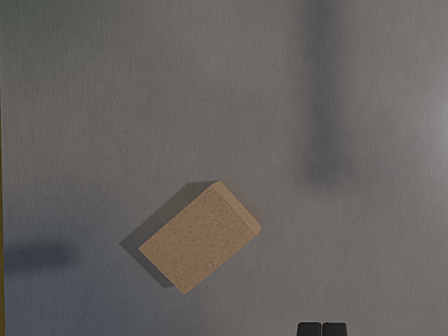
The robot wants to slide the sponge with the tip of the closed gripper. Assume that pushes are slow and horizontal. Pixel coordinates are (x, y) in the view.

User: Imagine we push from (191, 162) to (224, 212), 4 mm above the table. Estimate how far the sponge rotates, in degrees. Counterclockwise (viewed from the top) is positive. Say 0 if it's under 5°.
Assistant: -30

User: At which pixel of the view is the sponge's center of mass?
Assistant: (202, 237)

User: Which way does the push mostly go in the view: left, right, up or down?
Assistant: down
